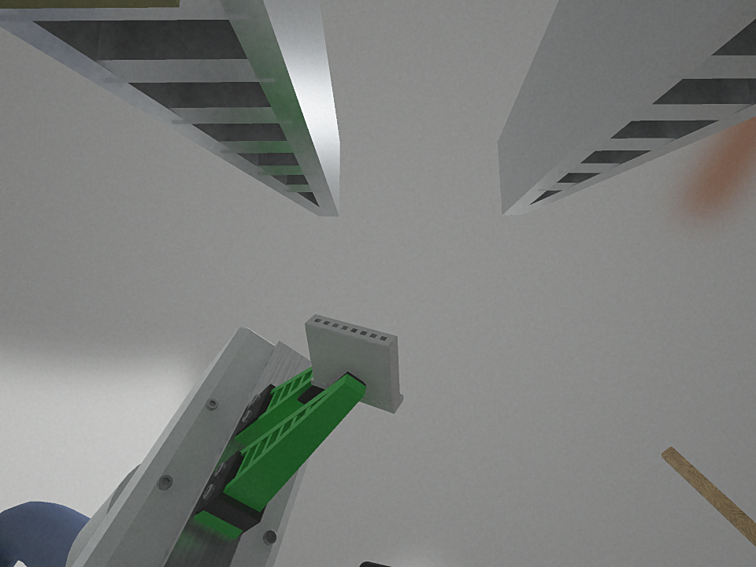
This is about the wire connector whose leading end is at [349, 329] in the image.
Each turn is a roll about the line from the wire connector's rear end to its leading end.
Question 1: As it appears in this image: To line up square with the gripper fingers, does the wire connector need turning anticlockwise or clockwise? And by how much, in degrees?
Anticlockwise, 18°

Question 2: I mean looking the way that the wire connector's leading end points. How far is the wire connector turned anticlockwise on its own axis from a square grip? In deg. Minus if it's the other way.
18
